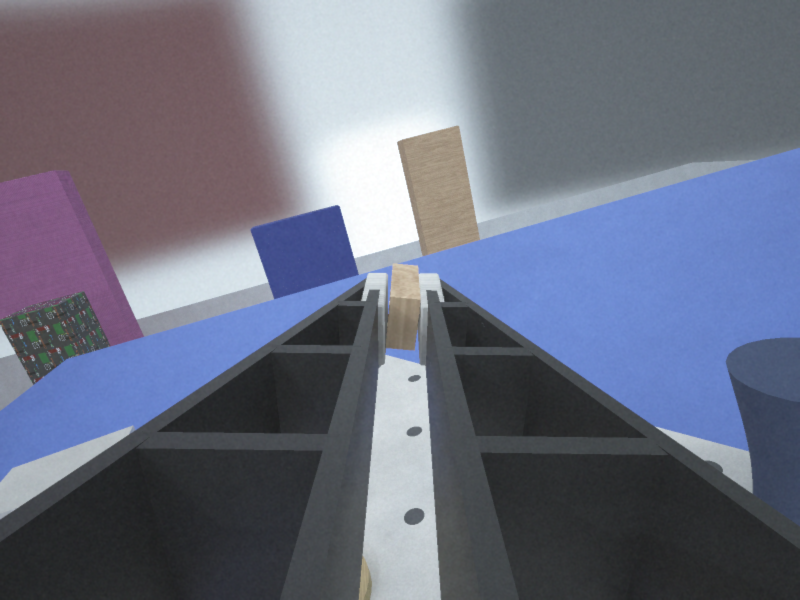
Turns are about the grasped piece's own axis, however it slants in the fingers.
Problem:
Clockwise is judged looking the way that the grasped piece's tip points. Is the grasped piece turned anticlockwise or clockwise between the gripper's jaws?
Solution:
Clockwise
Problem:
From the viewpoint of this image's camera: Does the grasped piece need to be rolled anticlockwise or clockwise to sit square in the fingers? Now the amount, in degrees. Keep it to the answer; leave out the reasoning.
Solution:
5° anticlockwise
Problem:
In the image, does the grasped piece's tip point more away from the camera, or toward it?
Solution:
Away
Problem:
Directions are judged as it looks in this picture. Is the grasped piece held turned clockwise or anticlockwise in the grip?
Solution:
Clockwise
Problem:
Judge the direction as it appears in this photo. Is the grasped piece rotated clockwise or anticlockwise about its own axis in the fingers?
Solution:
Clockwise
